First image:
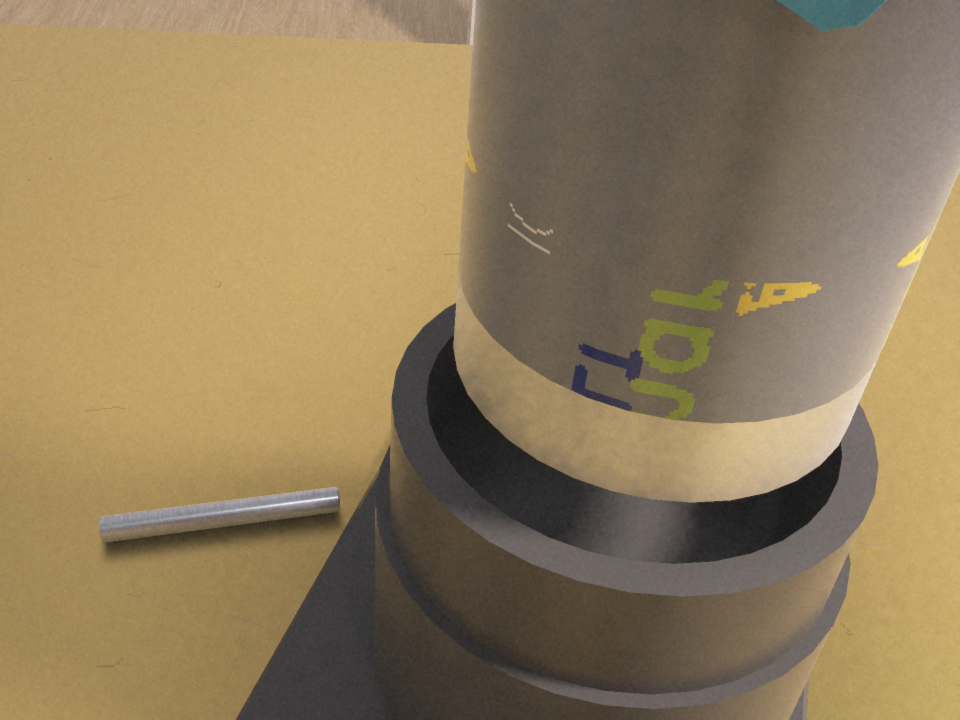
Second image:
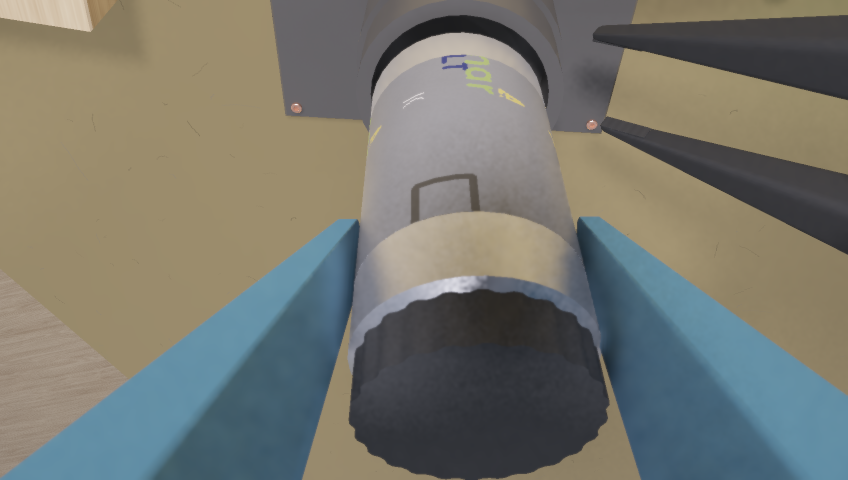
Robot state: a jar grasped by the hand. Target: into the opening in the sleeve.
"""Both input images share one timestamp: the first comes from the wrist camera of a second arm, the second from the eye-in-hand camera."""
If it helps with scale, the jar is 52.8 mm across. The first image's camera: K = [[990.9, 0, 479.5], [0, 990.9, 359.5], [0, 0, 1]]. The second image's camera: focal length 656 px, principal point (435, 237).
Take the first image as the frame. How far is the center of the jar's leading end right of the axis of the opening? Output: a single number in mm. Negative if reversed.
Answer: 1.0
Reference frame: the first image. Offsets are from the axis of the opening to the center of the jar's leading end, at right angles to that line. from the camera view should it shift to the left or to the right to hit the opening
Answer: to the left
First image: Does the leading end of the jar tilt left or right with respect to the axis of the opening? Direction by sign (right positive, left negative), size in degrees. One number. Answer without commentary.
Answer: -0.4
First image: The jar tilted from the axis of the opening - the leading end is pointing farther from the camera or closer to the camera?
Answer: farther
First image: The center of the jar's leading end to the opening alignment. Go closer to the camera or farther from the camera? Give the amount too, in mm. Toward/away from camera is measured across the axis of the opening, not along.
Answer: closer, 0.8 mm
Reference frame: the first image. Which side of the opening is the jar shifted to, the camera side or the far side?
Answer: The far side, 0.8 mm.
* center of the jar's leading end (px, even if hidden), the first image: (648, 363)
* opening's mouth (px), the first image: (632, 403)
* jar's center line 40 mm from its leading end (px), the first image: (714, 84)
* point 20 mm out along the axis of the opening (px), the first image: (658, 282)
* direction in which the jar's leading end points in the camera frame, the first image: [-0.07, 0.76, 0.65]
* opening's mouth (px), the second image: (459, 99)
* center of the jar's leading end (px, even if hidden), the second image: (456, 108)
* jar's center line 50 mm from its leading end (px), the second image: (464, 216)
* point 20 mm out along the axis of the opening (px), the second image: (459, 136)
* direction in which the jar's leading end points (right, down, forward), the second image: [-0.02, -0.70, 0.72]
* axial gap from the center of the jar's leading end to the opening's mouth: 6.8 mm
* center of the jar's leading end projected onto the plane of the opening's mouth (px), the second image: (456, 96)
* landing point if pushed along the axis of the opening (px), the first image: (639, 401)
